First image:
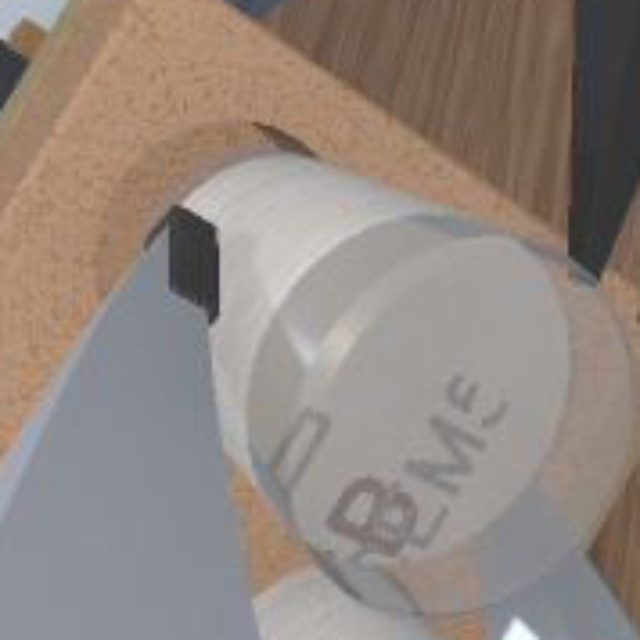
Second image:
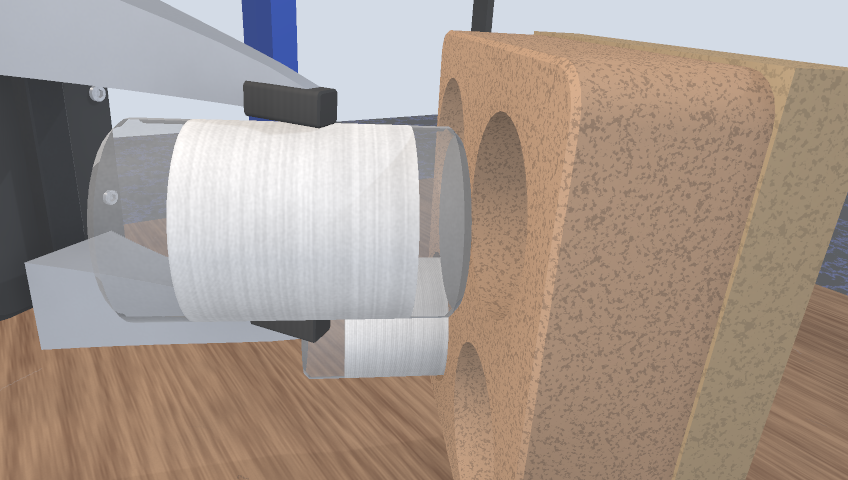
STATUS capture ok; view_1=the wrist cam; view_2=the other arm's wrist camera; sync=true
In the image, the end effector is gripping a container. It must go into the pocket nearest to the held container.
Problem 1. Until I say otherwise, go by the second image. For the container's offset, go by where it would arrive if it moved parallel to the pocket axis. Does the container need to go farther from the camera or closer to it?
Closer to the camera, by 1 mm.

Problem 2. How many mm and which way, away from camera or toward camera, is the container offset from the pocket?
1 mm away from the camera.

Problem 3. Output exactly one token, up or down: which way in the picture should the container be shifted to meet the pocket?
up
